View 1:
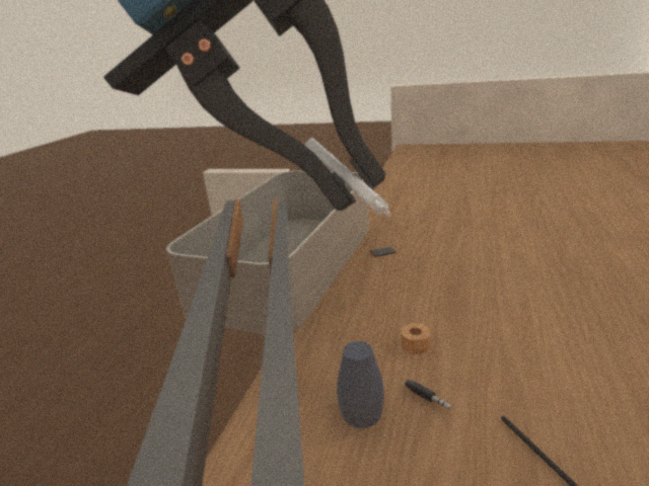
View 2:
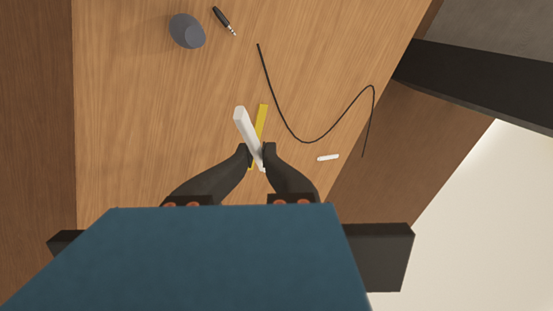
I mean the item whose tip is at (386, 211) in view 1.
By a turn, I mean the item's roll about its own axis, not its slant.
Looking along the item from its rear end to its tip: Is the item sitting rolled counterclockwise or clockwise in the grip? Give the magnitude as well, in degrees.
clockwise, 7°

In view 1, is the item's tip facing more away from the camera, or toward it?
toward

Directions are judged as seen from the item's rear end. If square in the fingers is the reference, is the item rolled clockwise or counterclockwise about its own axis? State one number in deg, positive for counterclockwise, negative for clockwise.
-7
